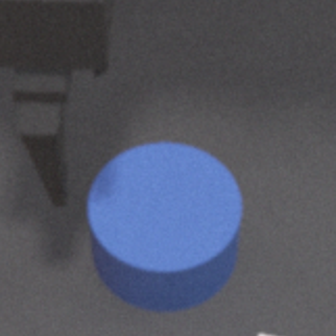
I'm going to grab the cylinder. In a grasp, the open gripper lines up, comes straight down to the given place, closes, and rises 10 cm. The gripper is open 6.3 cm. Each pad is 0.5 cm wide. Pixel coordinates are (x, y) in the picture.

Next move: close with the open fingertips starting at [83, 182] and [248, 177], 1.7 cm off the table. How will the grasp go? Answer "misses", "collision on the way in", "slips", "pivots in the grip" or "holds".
slips
